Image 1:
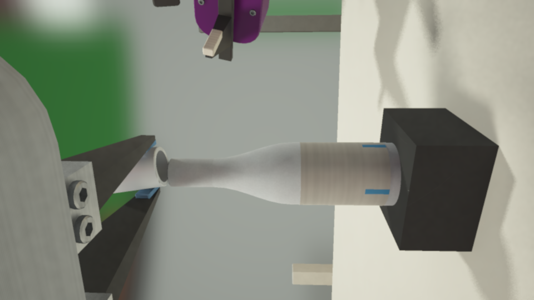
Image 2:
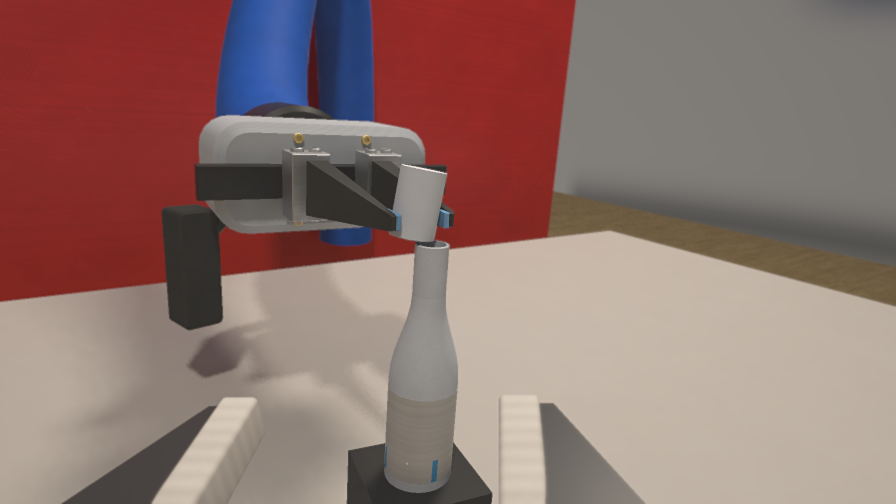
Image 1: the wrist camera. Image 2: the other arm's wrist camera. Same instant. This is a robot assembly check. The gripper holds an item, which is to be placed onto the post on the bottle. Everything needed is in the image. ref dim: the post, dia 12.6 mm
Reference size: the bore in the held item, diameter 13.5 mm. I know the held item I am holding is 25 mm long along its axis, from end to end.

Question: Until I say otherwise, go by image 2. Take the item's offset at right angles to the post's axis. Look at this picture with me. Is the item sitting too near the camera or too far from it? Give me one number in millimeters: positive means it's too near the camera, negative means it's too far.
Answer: -3.3 mm

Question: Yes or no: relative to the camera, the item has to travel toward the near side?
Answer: Yes

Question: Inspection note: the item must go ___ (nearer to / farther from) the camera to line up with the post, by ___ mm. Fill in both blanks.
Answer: Nearer to, 3.3 mm

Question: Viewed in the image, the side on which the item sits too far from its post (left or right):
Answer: Left

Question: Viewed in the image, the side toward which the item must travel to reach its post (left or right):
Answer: Right

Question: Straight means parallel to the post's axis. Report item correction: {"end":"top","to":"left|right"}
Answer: {"end":"top","to":"left"}

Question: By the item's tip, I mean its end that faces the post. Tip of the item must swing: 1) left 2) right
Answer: 2

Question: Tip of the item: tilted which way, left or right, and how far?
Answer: 7.4° to the left

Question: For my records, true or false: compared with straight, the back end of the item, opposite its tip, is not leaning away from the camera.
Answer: False

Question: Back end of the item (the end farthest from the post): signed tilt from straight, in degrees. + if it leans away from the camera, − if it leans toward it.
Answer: 4.5°
